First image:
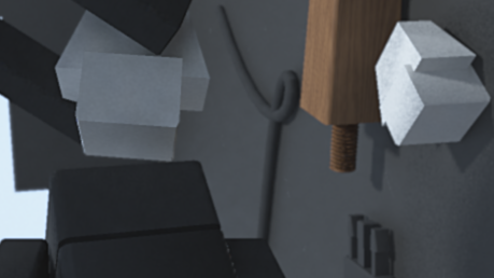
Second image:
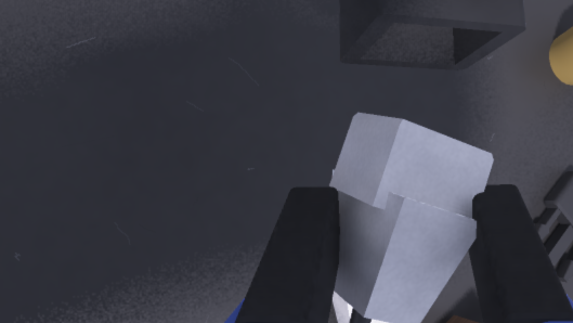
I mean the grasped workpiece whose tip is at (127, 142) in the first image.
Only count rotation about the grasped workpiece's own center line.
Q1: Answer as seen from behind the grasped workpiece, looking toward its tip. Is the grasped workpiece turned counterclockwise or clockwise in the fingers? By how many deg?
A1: clockwise, 29°
